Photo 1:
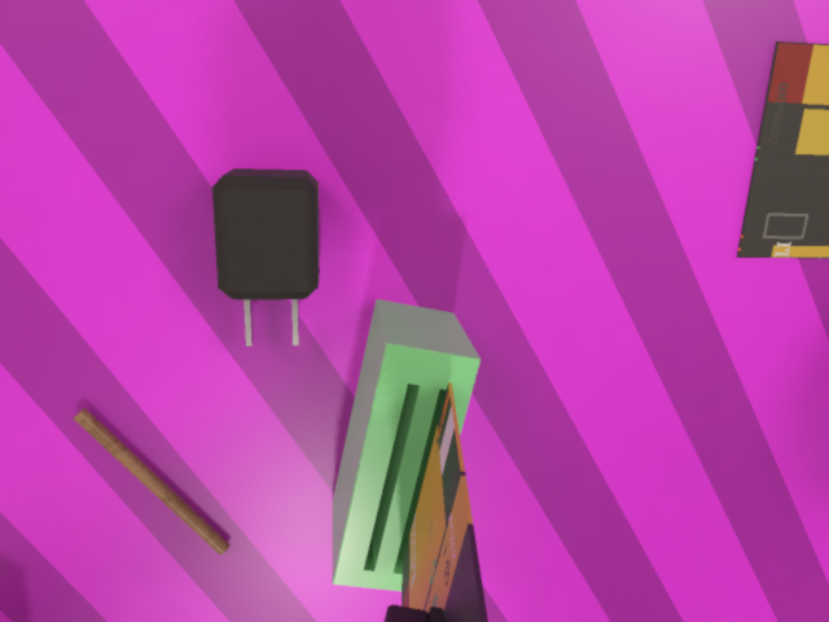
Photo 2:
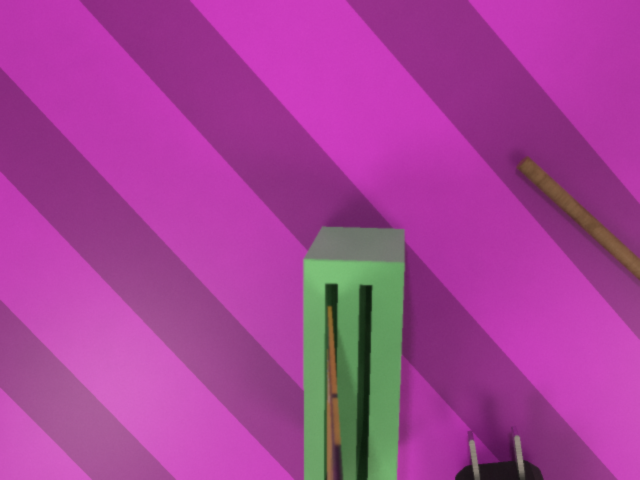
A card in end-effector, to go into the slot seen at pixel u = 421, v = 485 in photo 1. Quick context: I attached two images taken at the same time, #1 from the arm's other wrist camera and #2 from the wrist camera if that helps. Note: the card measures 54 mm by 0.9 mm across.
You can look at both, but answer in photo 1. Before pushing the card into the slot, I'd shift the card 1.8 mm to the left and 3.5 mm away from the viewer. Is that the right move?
Not yet. Tilt the card's tail end 6° to the right and 4° away from the viewer, pivoting on its leading end. Then make that move, and slide it straight in.
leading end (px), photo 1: (426, 477)
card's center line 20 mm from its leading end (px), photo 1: (427, 520)
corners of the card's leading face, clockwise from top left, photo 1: (446, 386), (450, 387), (406, 560), (403, 560)
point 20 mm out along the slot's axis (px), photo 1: (432, 532)
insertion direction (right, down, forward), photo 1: [-0.12, -0.30, 0.95]
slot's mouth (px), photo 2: (330, 389)
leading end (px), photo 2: (328, 407)
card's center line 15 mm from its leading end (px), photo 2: (330, 439)
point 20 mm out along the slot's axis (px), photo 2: (321, 428)
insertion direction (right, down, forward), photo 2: [0.13, -0.23, 0.96]
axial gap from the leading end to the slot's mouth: 2.0 mm
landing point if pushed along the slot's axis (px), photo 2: (329, 404)
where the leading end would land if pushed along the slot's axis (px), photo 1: (425, 473)
